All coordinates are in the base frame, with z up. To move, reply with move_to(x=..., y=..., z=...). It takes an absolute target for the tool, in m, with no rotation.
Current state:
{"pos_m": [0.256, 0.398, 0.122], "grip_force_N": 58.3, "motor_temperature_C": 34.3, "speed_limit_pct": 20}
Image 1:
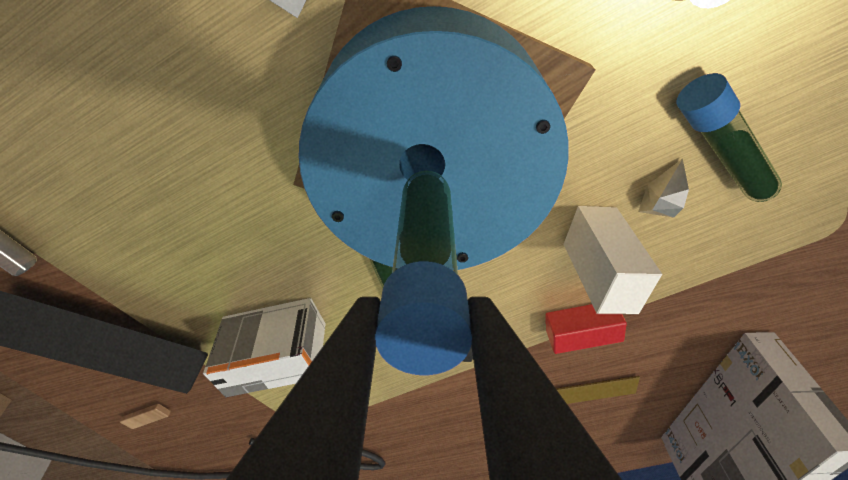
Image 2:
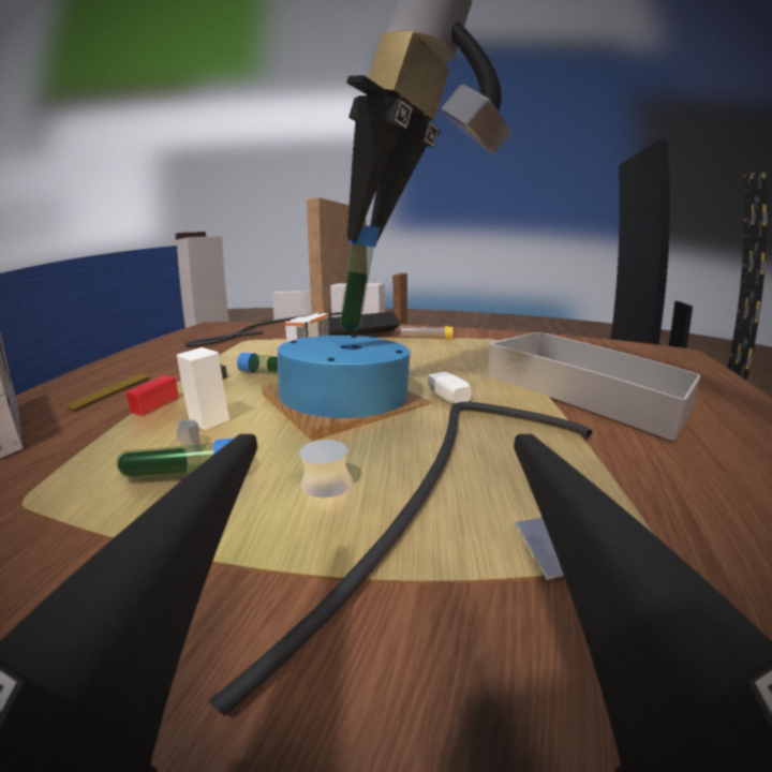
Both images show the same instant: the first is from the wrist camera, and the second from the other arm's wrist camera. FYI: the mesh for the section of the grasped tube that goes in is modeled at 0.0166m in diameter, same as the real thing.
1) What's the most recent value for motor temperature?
34.3 C
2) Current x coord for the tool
0.256
